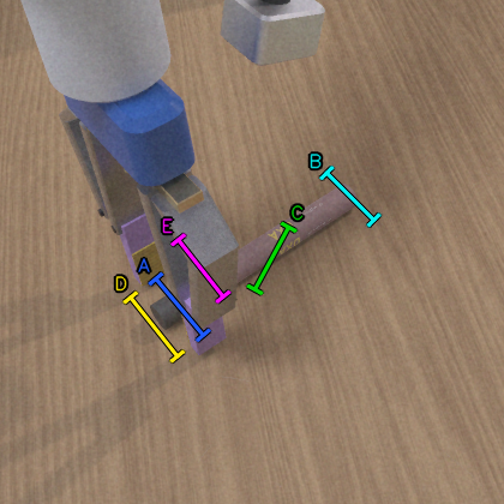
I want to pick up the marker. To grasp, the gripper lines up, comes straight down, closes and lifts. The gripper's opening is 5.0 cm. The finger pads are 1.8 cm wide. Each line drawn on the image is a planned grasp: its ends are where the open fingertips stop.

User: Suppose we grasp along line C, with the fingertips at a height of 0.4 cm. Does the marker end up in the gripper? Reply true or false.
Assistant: false
